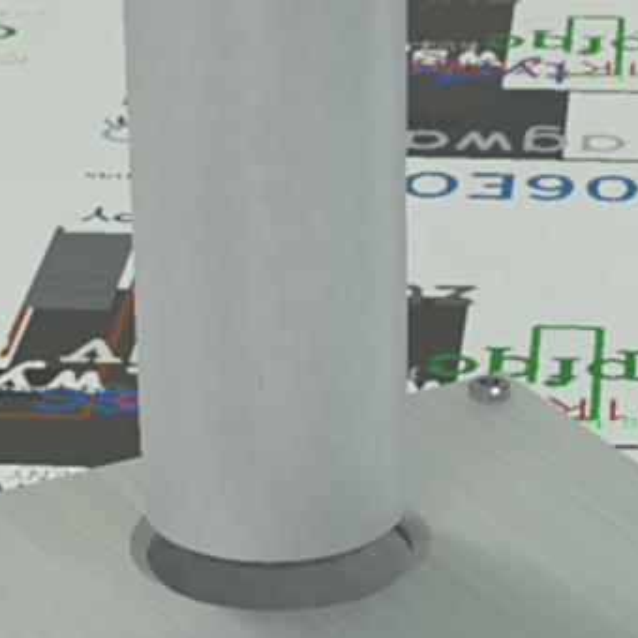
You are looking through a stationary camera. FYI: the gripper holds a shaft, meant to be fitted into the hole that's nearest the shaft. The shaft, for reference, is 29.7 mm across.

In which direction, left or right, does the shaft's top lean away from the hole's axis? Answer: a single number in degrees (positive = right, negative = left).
0

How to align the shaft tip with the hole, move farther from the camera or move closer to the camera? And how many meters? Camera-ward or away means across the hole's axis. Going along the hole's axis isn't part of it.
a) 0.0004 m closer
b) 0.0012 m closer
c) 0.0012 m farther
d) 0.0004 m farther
b
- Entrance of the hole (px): [279, 539]
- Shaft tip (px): [275, 517]
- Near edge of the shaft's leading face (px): [276, 569]
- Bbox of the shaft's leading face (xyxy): [162, 468, 388, 569]
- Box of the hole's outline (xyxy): [147, 482, 411, 601]
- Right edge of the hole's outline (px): [412, 537]
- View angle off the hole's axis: 63°
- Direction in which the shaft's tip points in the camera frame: [0.02, 0.89, 0.46]
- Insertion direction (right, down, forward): [0.02, 0.89, 0.46]
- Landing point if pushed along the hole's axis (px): [276, 535]
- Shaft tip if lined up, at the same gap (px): [279, 521]
